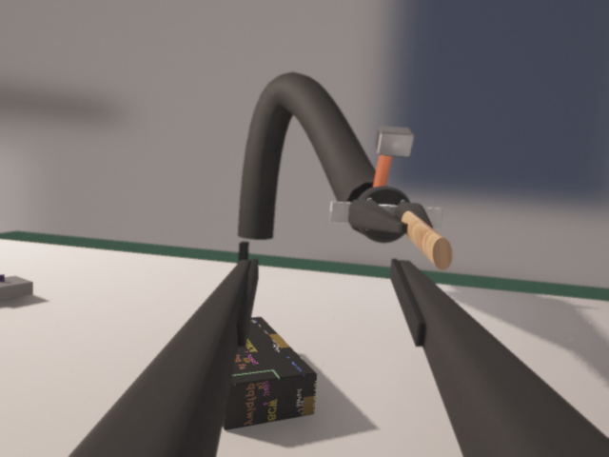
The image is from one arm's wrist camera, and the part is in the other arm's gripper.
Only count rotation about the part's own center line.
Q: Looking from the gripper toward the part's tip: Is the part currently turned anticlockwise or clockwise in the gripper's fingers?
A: clockwise
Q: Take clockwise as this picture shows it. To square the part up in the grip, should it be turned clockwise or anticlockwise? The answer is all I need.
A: clockwise
